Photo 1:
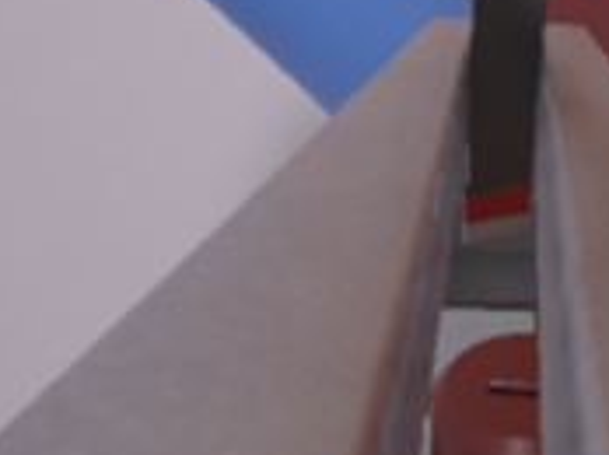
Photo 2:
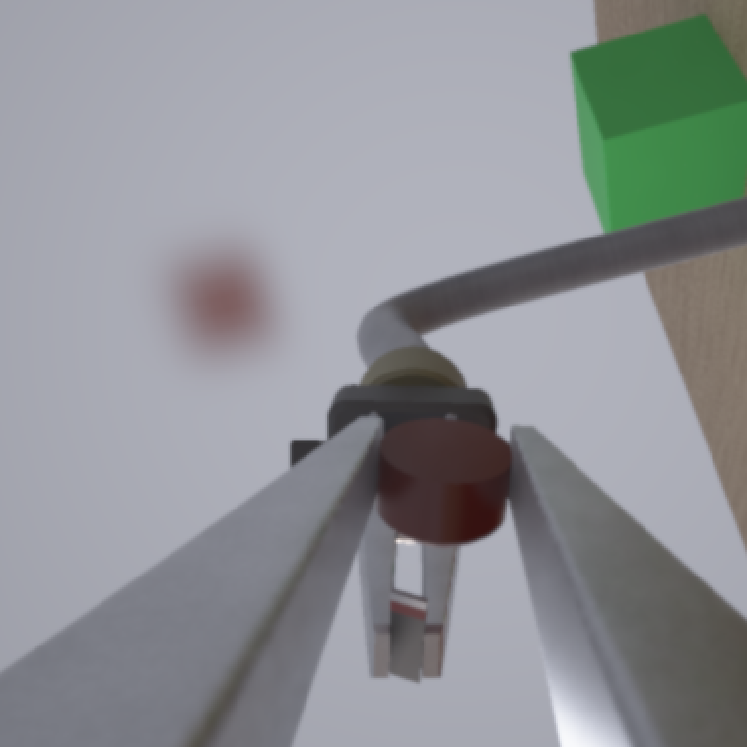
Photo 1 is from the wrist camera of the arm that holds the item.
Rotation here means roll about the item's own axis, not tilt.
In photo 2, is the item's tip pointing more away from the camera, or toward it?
toward
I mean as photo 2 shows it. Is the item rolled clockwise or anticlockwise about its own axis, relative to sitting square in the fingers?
clockwise
